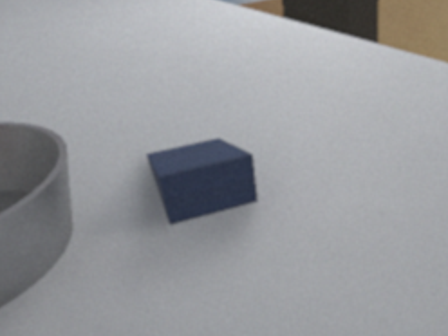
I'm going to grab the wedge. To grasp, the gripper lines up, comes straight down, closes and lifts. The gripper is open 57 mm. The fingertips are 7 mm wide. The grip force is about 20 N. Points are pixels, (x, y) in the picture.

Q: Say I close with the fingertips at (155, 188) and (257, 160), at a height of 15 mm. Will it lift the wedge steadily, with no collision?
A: Yes
